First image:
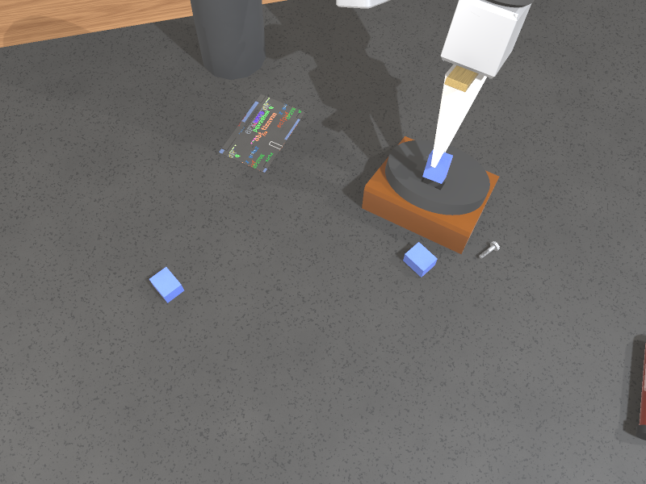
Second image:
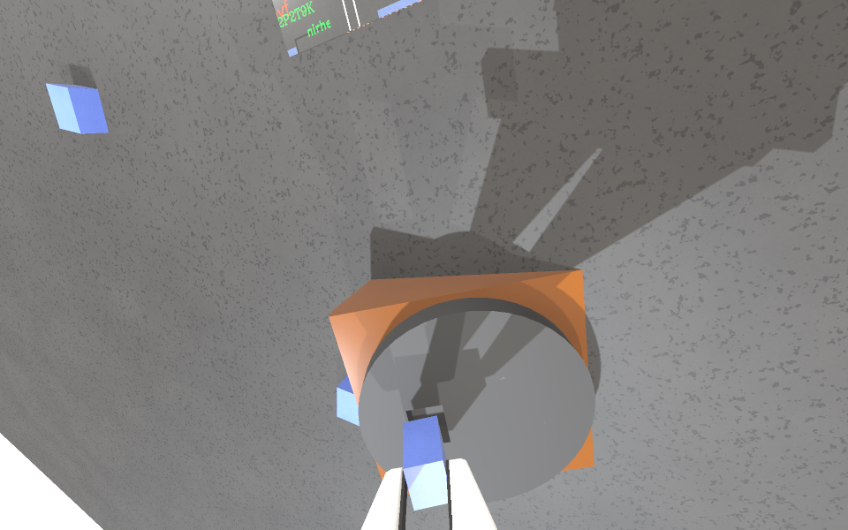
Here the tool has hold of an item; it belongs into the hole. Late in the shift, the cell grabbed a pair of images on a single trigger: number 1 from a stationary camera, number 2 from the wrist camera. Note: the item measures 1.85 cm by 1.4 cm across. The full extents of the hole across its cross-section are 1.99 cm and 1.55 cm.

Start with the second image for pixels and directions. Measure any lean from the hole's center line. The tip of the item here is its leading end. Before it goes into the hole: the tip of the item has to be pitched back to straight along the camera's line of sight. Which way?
Toward the lens
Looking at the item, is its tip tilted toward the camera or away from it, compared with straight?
away
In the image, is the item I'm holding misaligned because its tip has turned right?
No
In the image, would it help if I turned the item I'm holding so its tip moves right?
Yes
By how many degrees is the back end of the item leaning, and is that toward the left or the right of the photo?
3°, toward the right.
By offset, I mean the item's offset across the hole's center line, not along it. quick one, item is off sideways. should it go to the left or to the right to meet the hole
to the right
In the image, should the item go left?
No
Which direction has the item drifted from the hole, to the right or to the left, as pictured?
It has drifted to the left.
